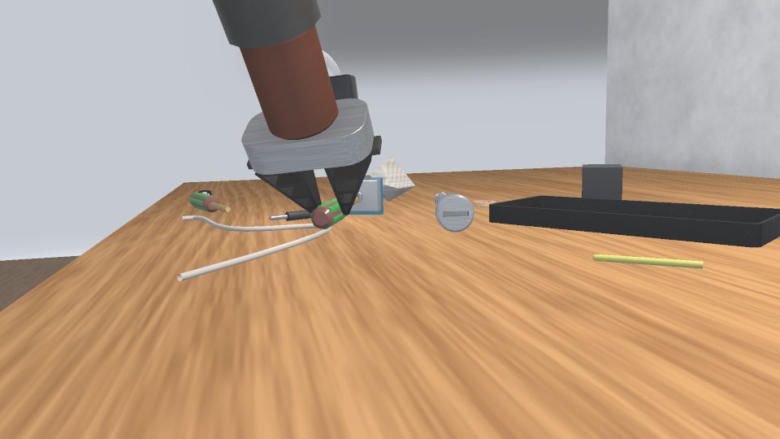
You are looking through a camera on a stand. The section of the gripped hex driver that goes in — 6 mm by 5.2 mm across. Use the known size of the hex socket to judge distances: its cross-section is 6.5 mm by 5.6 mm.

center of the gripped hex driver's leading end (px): (356, 199)
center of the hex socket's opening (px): (356, 197)
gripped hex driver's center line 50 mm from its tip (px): (344, 205)
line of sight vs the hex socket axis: 13.5°
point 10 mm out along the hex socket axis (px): (354, 198)
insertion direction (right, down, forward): [0.16, -0.14, 0.98]
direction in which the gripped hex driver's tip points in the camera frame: [0.15, -0.14, 0.98]
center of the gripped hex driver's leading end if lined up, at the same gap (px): (356, 197)
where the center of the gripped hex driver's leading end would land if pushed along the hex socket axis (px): (356, 199)
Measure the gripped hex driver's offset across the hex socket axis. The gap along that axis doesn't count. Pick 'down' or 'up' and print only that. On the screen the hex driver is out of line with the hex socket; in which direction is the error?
down
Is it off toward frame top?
No
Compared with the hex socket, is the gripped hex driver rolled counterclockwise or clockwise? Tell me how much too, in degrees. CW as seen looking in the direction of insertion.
Unclear from this view: probably between 4.0° clockwise and 35.0° counterclockwise. I'd look again from closer, or from another side.
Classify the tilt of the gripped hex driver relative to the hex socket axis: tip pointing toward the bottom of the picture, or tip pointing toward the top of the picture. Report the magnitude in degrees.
up, 0.1°
